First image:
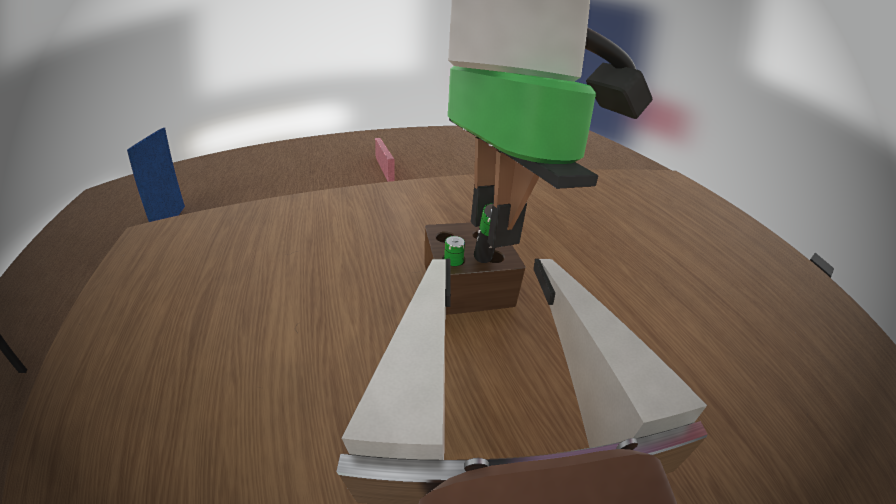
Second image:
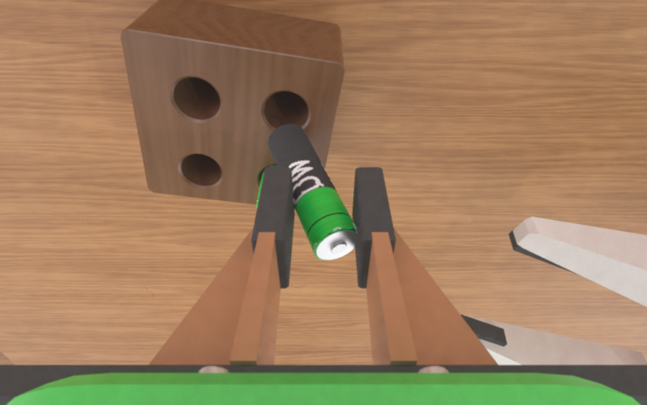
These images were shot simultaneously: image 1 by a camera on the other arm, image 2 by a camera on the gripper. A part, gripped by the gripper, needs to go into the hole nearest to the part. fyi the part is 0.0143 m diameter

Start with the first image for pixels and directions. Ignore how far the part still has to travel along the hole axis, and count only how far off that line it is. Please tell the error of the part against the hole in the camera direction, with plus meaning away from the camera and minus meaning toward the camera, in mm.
-4.6 mm
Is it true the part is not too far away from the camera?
Yes
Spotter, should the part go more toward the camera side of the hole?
No
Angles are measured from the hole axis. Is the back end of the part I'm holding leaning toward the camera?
Yes.
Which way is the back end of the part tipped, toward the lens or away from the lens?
Toward the lens
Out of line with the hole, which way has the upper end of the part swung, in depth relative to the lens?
Toward the lens
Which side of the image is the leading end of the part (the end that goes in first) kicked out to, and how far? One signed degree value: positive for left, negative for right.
4°
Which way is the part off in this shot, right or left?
It's off to the left.
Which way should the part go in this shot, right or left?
It should go right.
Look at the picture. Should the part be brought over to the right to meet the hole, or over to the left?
right
